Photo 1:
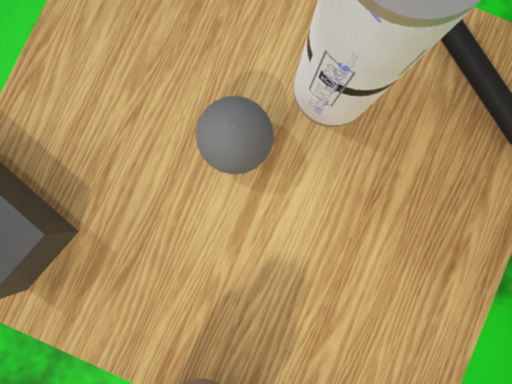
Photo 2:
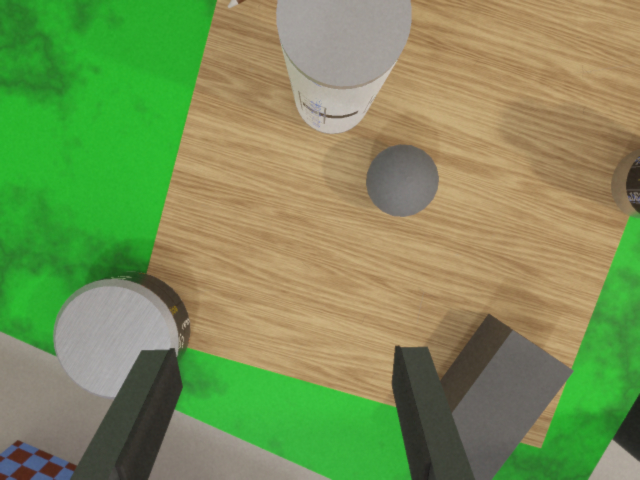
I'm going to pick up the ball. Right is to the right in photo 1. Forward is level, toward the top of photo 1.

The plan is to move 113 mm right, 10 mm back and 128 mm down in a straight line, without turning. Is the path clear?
No.
